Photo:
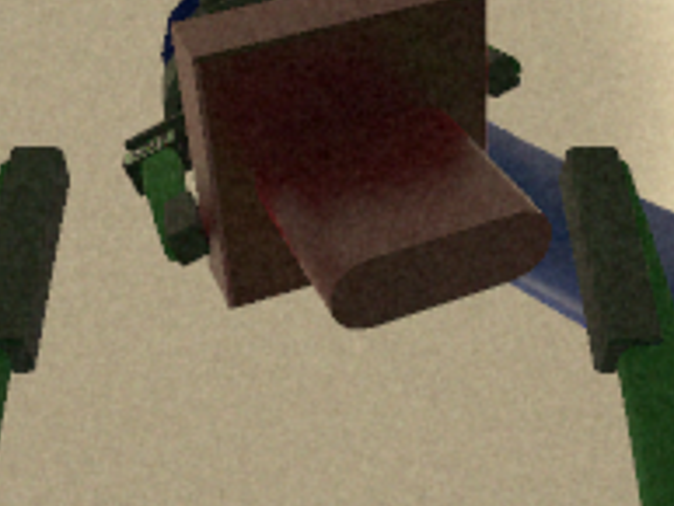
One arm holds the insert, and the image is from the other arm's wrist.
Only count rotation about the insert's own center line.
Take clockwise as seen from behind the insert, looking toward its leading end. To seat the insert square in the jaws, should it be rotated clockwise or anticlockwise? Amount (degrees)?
clockwise, 18 deg
